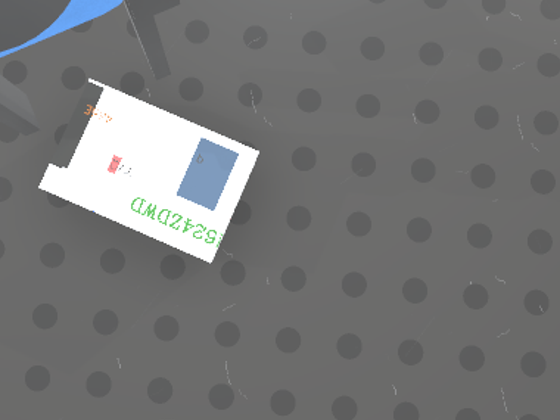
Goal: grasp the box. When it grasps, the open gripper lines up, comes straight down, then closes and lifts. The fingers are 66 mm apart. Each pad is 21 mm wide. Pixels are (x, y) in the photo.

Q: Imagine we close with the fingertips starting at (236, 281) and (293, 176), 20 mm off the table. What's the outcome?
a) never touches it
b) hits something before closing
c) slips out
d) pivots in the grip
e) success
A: a
